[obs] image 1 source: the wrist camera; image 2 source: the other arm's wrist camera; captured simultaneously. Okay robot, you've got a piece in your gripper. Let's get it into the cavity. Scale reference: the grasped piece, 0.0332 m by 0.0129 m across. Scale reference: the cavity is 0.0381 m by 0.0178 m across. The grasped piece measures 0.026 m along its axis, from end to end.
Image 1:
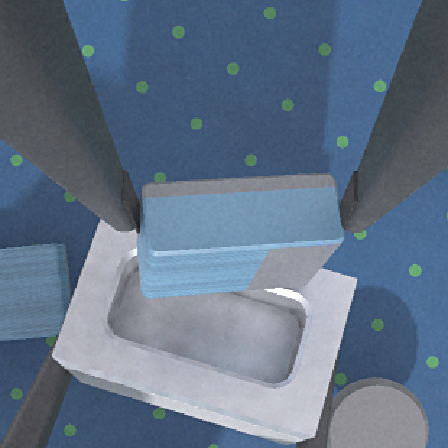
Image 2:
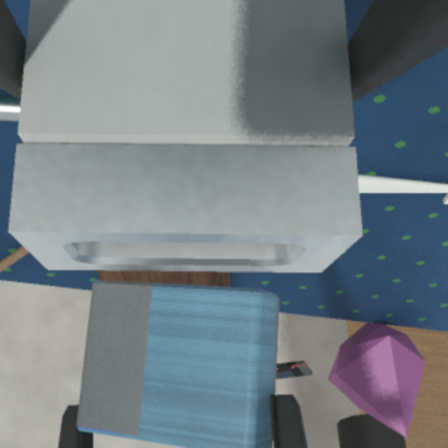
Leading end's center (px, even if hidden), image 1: (223, 261)
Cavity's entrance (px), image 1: (207, 316)
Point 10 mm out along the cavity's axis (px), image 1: (209, 306)
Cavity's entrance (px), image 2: (184, 254)
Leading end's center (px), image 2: (185, 287)
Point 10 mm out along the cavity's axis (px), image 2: (184, 314)
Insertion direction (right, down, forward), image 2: [0.01, -0.94, 0.34]
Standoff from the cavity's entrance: 3.9 mm
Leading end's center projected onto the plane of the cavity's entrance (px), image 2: (185, 265)
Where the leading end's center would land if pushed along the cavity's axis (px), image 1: (222, 266)
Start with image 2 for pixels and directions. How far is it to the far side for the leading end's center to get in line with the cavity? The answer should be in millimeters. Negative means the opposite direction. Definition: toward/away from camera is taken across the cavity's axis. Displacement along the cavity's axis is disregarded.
-10.7
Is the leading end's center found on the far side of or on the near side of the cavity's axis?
Far side
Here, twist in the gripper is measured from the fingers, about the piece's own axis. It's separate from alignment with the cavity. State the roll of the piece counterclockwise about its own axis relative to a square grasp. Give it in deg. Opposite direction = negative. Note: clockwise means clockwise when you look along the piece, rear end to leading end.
7
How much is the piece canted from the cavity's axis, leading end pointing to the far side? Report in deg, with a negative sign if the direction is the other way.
-5
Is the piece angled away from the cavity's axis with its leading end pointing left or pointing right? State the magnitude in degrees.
Right, 4°
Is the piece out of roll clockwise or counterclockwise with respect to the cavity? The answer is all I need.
Counterclockwise
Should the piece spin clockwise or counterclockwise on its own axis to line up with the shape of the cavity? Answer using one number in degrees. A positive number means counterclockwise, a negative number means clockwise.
-23
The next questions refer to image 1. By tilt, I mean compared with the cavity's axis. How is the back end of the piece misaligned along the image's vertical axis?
Tilted up
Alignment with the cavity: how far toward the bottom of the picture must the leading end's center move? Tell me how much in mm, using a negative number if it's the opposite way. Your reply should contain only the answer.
10.3
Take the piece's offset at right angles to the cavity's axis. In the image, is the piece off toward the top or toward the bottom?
Top
